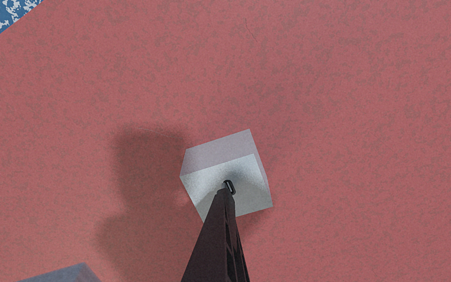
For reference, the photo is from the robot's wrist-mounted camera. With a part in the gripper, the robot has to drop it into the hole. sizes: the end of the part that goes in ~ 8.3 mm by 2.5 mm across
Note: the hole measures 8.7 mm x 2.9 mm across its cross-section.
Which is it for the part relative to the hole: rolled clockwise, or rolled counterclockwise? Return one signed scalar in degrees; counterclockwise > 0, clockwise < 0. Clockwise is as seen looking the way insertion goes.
1

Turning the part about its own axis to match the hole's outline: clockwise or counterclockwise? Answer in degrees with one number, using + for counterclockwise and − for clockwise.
-1

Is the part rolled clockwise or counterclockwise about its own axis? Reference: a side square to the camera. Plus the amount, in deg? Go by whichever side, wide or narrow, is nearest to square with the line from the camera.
21 deg counterclockwise

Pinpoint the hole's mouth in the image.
[229, 187]

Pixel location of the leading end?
[225, 188]

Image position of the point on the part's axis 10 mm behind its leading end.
[225, 200]

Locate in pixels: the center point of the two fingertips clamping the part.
[225, 206]

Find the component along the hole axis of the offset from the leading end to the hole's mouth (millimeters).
1.2

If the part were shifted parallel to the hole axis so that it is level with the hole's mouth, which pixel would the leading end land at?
[225, 187]

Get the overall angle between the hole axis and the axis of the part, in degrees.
0
